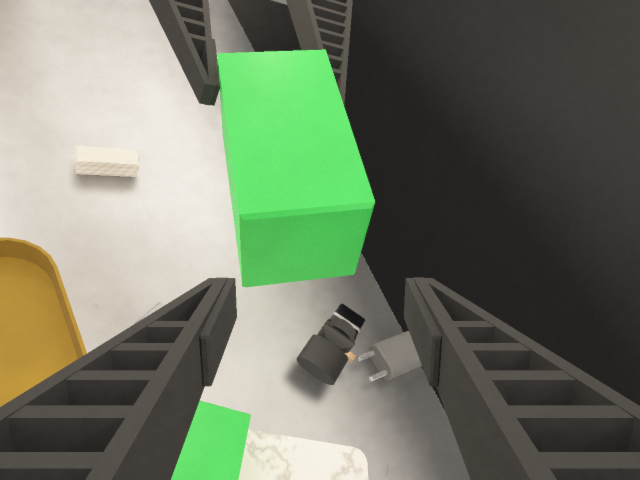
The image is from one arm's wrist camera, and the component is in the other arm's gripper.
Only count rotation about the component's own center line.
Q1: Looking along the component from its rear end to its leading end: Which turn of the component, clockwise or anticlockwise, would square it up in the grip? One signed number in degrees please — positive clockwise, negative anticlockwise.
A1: -17.3
